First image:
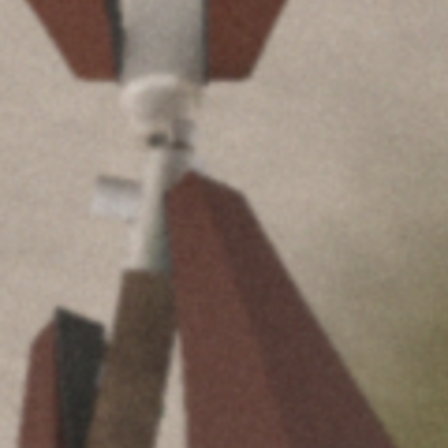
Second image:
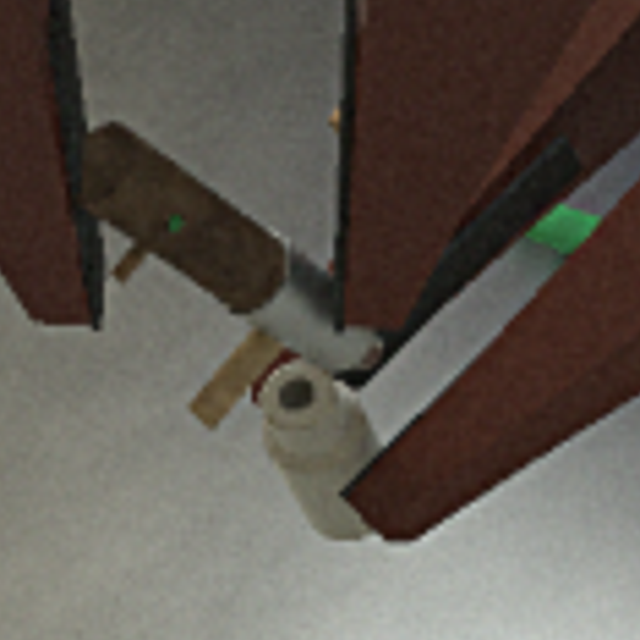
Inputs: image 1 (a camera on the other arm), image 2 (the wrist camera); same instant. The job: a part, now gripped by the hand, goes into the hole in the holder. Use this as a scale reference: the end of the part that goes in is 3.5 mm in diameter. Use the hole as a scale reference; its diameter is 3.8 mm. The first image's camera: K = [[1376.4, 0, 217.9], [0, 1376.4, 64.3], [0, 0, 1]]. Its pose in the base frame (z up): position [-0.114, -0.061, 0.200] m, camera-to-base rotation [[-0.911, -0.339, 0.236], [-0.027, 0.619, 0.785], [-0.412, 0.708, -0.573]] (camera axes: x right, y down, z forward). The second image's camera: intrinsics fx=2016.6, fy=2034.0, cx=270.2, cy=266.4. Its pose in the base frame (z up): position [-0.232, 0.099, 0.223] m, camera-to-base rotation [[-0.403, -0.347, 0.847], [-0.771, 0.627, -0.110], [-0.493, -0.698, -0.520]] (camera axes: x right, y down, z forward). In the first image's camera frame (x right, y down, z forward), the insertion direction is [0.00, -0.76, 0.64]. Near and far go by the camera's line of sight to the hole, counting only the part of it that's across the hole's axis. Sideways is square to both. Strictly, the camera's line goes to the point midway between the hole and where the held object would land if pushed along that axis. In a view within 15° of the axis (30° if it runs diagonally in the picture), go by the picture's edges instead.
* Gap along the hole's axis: 3 mm
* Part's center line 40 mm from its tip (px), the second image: (111, 171)
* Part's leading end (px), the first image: (185, 123)
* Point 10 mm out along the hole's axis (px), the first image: (158, 206)
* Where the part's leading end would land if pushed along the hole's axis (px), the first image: (185, 105)
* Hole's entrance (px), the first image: (160, 141)

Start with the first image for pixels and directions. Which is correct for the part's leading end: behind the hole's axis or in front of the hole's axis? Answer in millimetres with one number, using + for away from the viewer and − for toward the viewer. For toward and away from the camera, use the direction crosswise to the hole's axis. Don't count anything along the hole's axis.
-7
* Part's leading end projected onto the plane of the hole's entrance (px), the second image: (374, 367)
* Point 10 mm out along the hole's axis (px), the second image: (270, 345)
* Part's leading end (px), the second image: (368, 353)
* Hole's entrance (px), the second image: (297, 394)

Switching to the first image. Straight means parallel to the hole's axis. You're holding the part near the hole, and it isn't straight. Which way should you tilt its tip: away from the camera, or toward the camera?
away
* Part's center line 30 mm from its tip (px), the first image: (137, 367)

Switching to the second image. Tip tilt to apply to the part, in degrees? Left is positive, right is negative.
+19°
